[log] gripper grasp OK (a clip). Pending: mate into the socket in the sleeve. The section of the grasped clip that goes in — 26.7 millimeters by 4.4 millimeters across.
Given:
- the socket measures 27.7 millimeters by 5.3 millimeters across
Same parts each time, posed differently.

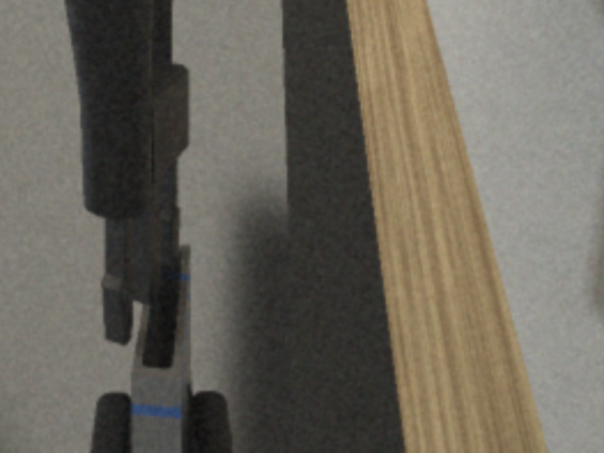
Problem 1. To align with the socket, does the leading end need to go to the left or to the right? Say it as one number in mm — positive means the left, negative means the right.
-3.8
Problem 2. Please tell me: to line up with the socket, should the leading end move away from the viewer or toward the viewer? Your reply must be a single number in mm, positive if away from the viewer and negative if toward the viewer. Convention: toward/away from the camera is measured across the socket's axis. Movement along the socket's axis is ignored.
-0.2
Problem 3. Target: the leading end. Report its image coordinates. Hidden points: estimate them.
(145, 295)

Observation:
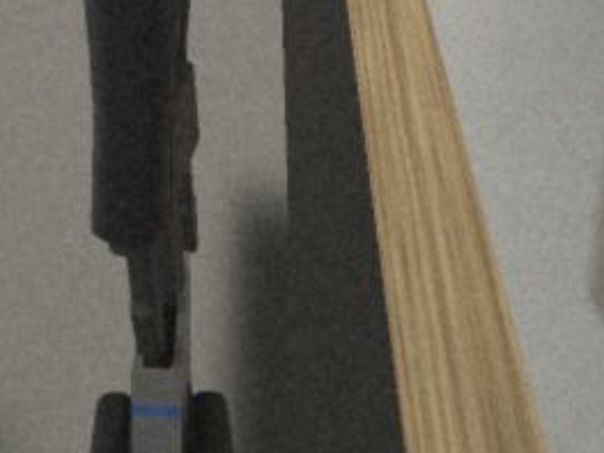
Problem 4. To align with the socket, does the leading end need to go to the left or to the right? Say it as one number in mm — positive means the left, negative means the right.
1.2
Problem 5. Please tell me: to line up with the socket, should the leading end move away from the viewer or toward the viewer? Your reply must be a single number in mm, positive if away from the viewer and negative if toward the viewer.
1.7
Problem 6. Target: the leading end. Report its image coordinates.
(171, 292)

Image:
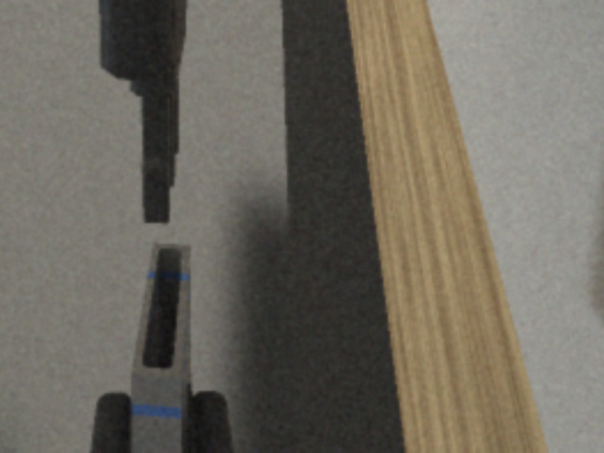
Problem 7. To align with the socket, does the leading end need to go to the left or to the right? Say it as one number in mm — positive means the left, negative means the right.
0.0
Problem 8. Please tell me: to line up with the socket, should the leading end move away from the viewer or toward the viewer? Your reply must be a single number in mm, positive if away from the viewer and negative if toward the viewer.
0.0
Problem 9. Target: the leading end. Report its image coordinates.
(163, 180)

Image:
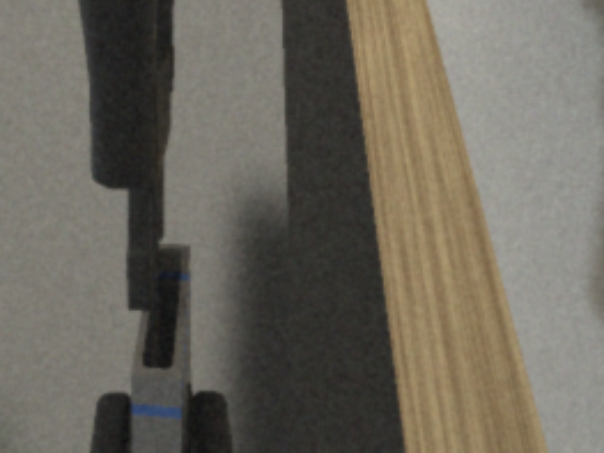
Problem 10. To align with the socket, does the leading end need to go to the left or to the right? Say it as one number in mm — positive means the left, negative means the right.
-3.3
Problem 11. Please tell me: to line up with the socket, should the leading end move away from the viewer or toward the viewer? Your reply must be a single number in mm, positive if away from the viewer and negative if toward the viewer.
-6.6
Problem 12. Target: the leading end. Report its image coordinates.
(147, 267)

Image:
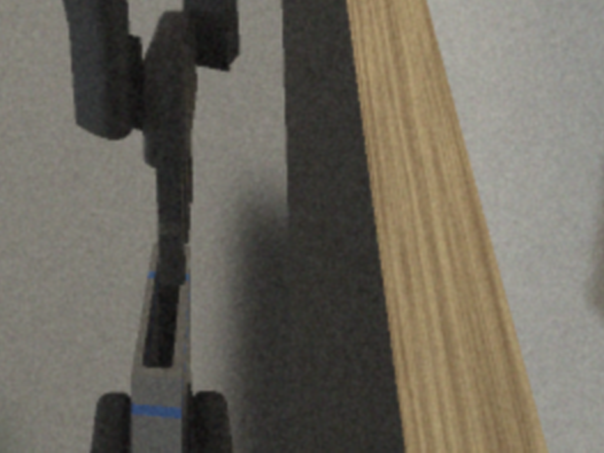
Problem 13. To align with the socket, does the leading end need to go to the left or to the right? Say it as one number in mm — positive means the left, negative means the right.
2.8
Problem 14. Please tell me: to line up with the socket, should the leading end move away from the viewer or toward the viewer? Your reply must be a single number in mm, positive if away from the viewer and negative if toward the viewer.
-2.5
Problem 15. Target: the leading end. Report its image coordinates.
(178, 235)

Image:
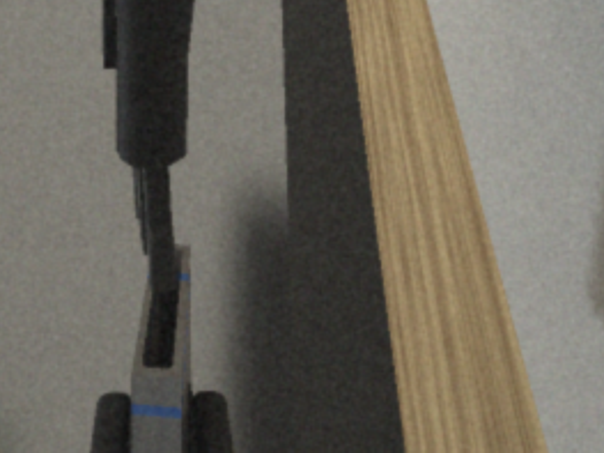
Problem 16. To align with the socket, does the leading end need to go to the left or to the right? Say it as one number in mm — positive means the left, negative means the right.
-2.1
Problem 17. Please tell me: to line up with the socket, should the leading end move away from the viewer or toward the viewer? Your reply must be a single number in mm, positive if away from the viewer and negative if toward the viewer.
-1.8
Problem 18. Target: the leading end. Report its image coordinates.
(153, 246)

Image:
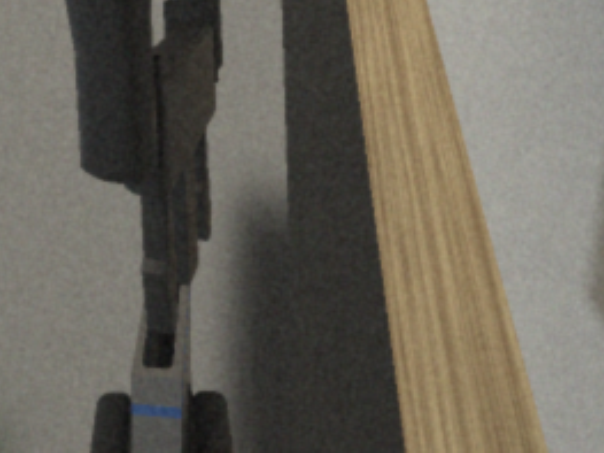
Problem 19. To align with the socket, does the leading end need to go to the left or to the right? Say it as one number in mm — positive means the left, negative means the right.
3.3
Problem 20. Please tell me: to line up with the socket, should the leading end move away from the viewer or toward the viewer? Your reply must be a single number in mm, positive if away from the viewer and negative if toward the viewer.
9.0
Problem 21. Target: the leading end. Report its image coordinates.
(182, 275)
